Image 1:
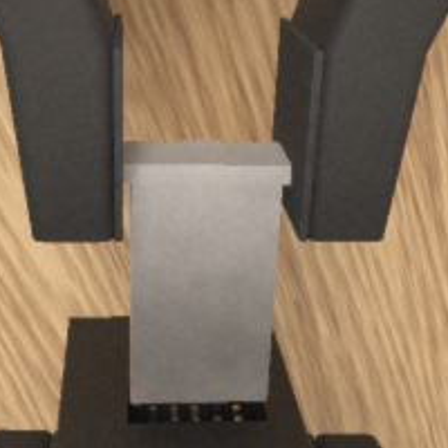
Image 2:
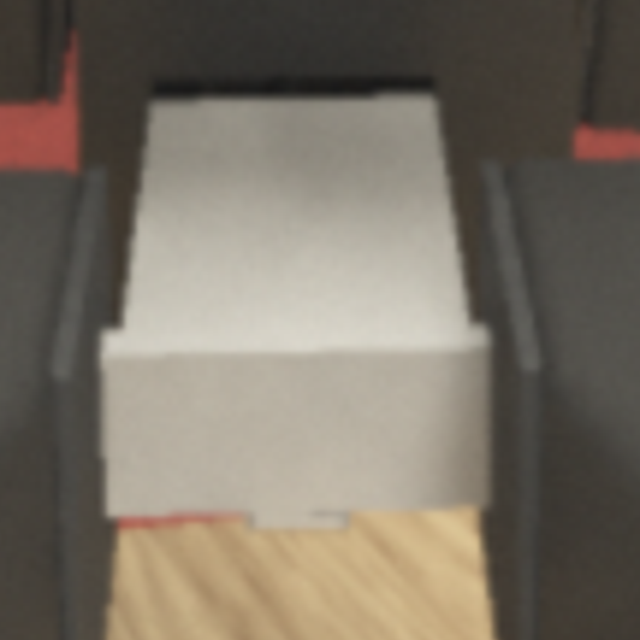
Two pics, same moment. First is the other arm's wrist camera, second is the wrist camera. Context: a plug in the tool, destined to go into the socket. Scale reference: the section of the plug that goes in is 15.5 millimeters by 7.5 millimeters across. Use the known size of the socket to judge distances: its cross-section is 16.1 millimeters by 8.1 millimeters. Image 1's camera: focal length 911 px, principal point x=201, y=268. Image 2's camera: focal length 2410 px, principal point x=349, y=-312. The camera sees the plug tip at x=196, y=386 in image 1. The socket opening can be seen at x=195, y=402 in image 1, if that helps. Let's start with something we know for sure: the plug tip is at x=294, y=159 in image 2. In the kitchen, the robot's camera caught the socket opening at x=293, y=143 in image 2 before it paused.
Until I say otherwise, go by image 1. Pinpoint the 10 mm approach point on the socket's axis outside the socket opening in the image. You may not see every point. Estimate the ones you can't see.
x=198, y=327
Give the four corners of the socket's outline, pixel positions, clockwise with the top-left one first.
x=127, y=385, x=258, y=383, x=268, y=420, x=128, y=423
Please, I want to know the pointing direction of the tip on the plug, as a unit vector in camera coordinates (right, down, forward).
[-0.03, 0.91, 0.41]
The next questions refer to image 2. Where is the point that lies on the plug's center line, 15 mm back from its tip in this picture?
x=295, y=287
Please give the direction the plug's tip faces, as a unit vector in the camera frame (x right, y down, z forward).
[-0.03, -0.24, 0.97]
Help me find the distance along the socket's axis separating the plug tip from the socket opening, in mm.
2.2
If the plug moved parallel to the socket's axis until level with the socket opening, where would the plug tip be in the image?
x=293, y=143
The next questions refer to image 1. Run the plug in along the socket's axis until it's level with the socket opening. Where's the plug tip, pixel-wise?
x=195, y=402
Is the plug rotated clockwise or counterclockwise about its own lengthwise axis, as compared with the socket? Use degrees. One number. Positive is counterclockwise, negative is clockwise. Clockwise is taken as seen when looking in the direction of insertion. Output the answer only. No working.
0
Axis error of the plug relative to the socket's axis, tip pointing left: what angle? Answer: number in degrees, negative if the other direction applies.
0
